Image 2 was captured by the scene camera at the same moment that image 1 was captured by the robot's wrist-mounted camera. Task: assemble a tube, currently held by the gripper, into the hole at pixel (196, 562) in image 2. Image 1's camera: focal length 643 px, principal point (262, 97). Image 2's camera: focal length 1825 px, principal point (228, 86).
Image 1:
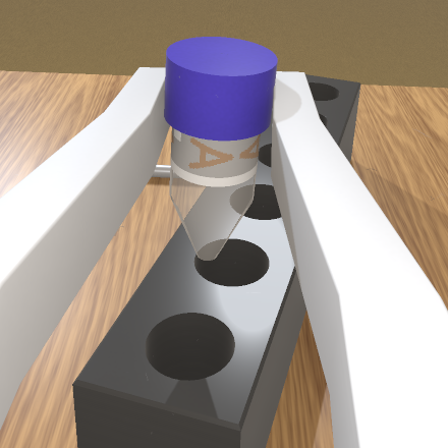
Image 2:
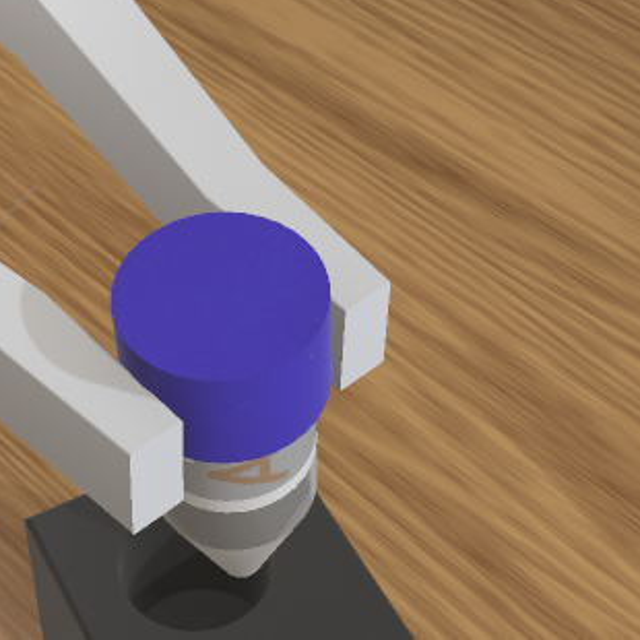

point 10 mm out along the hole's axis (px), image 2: (193, 518)
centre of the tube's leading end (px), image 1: (207, 254)
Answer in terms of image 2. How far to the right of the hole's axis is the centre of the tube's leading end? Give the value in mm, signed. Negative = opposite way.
5.8
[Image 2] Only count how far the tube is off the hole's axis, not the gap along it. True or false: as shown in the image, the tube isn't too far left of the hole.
True
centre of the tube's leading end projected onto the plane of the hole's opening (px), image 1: (205, 308)
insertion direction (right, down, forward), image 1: [-0.06, 0.91, 0.40]
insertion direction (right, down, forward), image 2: [0.02, 0.75, 0.67]
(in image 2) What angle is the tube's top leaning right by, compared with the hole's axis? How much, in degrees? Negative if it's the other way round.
-2
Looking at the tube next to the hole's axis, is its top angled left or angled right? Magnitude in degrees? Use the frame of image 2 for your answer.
left, 2 degrees
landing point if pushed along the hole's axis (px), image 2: (243, 632)
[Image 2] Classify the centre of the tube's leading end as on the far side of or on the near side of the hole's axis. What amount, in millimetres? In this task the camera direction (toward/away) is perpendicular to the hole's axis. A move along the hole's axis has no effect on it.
near side, 10.8 mm
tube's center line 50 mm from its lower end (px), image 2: (220, 294)
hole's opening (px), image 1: (190, 344)
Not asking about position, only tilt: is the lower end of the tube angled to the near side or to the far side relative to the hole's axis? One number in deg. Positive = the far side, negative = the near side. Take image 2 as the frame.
1
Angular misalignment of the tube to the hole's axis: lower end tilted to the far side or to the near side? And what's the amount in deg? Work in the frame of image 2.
far side, 1 degree
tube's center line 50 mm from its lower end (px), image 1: (222, 56)
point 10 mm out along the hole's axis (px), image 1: (190, 310)
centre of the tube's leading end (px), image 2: (241, 560)
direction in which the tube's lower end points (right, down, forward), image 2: [0.05, 0.73, 0.68]
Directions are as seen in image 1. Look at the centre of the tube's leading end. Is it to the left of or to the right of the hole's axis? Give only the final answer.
right
